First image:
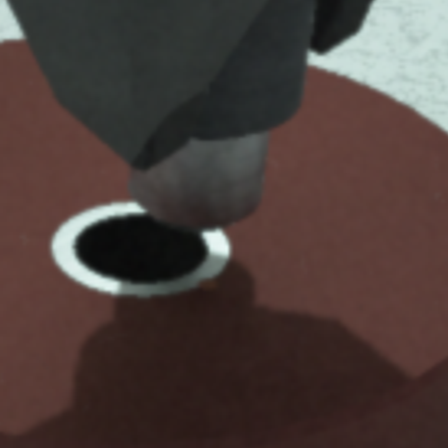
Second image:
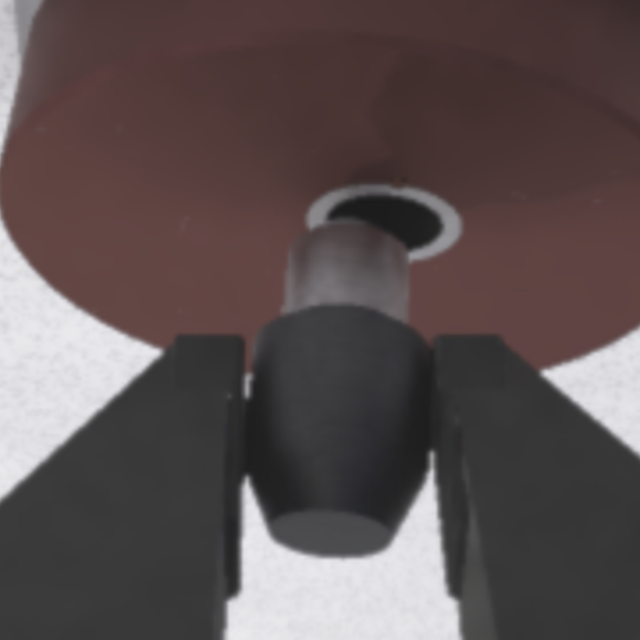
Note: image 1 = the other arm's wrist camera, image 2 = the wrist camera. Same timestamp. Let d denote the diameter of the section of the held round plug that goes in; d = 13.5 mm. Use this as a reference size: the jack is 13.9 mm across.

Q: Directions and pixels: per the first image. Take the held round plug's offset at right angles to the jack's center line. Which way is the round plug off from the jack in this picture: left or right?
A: right
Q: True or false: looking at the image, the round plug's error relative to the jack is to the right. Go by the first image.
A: True
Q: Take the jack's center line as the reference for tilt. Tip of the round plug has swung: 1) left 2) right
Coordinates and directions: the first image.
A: 1
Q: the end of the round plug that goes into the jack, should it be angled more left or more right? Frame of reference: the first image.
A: right
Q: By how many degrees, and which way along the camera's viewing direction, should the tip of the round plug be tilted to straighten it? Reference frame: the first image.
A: 3° toward the camera
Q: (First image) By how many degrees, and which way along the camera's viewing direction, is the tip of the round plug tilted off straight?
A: 3° away from the camera
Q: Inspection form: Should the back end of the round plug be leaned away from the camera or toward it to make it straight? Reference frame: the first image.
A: The back end should be leaned 3° away from the camera.
